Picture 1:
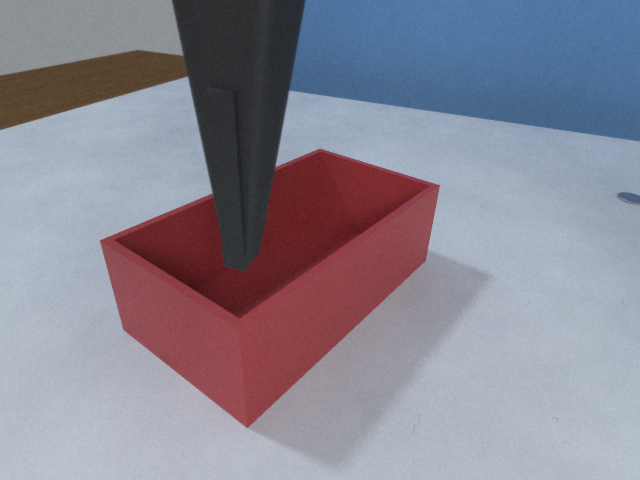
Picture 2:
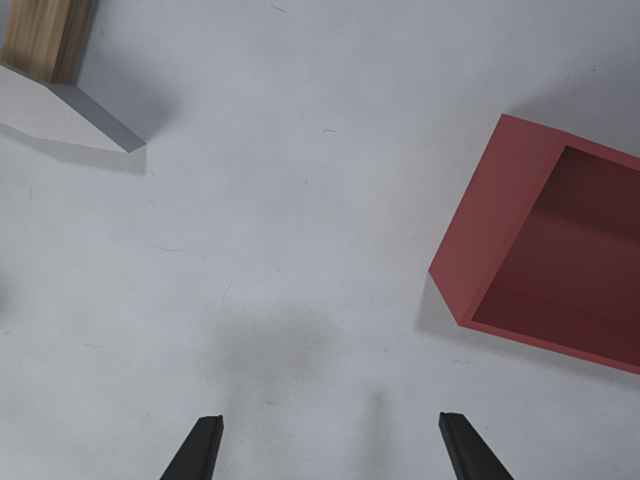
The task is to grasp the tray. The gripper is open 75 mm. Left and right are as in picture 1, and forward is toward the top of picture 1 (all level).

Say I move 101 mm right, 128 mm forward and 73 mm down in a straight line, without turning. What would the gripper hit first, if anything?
Nothing
